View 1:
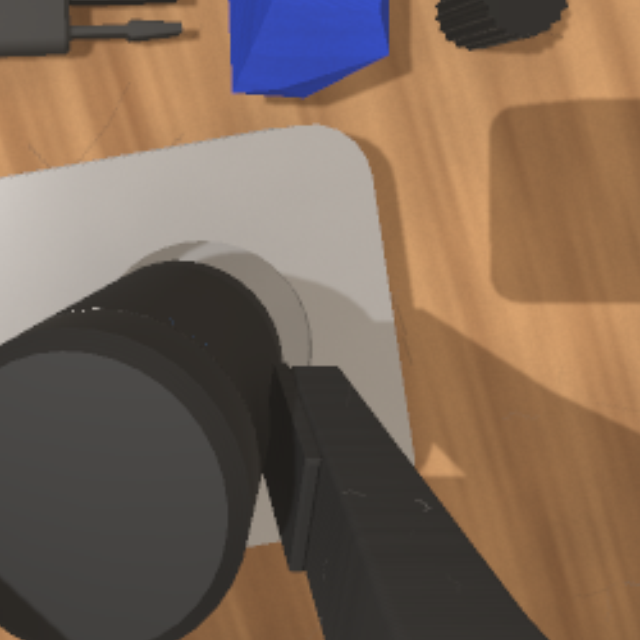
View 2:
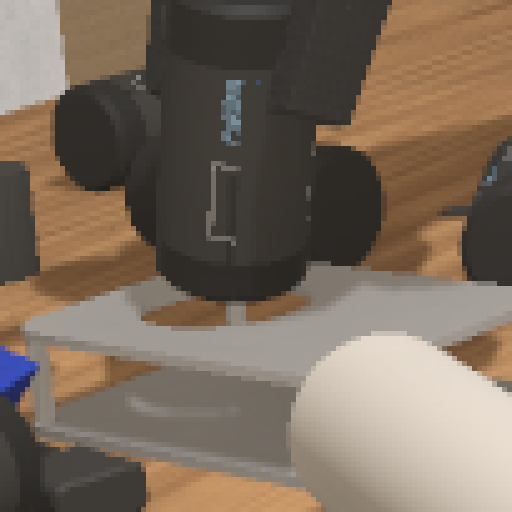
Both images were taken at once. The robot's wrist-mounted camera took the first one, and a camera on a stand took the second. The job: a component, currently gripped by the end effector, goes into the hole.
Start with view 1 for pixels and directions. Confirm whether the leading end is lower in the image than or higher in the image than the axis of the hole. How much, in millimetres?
1 mm higher
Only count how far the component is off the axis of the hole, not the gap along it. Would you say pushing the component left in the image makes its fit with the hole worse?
Yes
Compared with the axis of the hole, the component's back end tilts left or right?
left
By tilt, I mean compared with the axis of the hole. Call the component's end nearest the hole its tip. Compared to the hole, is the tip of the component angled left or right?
Right.
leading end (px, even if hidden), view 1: (181, 358)
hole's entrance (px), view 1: (201, 351)
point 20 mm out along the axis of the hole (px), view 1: (218, 378)
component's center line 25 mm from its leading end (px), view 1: (155, 392)
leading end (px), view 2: (231, 273)
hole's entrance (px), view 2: (225, 304)
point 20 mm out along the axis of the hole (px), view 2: (216, 219)
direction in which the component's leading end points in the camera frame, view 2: [-0.03, 0.92, 0.40]
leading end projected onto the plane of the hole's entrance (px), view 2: (234, 308)
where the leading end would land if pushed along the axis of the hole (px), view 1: (176, 348)
